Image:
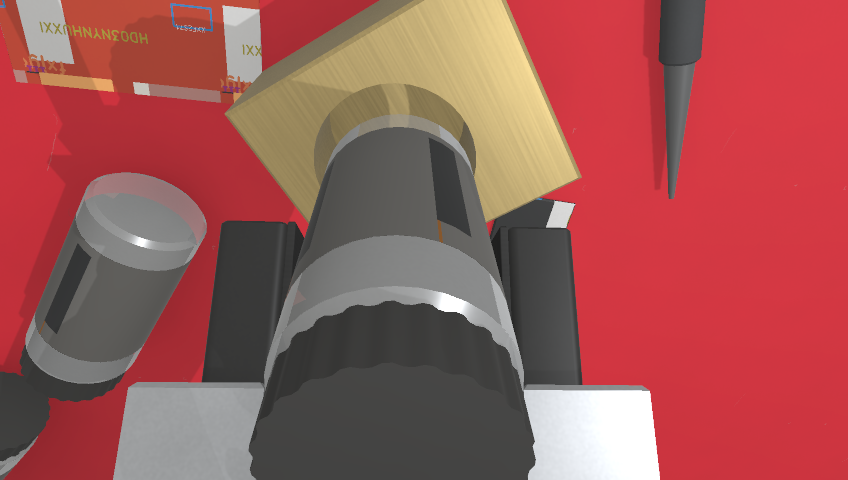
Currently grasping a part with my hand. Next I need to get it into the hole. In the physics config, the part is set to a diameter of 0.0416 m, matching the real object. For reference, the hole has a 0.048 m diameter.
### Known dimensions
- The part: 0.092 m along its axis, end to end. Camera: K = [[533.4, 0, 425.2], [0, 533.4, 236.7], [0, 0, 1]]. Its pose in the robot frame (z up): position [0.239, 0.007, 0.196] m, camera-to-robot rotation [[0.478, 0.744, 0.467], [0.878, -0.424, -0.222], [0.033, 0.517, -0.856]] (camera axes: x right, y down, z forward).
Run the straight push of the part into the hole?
Yes. It's lined up and straight, so guide it straight in.
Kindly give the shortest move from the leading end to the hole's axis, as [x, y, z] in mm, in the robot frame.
[-2.6, 0.0, 0.0]
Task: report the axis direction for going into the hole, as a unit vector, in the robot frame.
[0.00, 0.00, -1.00]
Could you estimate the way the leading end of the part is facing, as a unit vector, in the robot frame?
[0.00, 0.00, -1.00]
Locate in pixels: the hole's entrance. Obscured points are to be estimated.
(395, 164)
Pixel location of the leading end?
(399, 182)
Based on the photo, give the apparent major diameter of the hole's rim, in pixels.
162 px
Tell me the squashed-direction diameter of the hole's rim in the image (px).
149 px
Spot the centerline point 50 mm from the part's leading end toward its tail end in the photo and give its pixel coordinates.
(397, 286)
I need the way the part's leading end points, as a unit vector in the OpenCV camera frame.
[-0.03, -0.52, 0.86]
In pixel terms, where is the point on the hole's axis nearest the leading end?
(395, 175)
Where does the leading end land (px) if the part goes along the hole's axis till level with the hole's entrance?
(399, 171)
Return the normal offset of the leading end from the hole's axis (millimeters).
2.6 mm
